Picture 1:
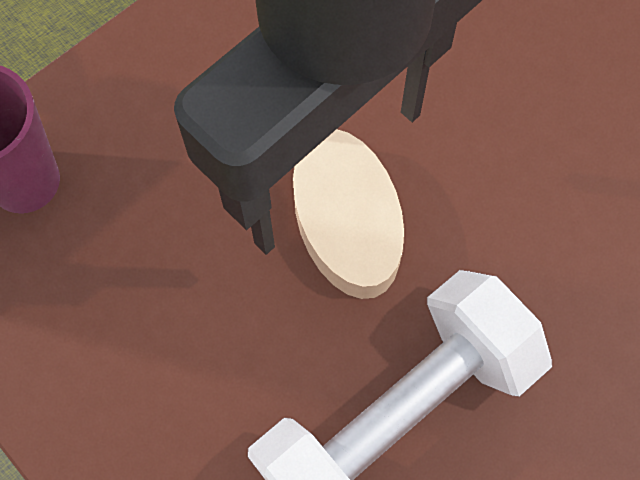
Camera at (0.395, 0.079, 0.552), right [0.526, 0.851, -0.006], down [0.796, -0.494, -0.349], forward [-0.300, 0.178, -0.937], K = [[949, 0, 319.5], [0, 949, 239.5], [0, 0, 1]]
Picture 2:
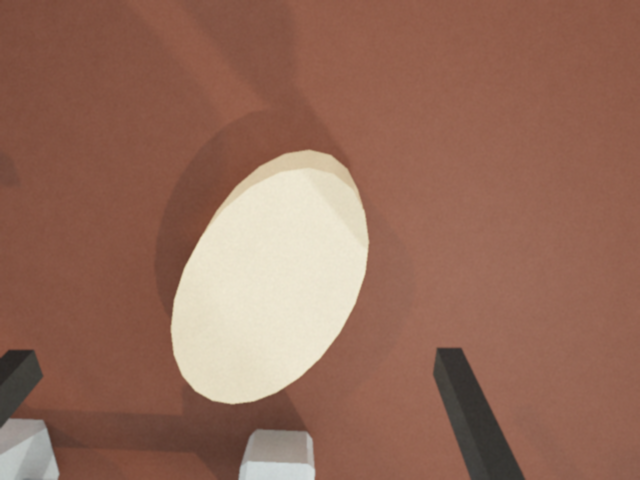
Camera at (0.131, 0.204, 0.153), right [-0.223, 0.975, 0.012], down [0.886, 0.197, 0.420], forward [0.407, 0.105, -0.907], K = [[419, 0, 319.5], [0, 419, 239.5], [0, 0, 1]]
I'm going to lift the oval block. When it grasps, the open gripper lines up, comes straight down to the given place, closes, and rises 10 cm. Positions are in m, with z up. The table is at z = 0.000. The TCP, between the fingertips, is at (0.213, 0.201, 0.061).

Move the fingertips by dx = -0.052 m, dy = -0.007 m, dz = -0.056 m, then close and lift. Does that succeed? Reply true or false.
false
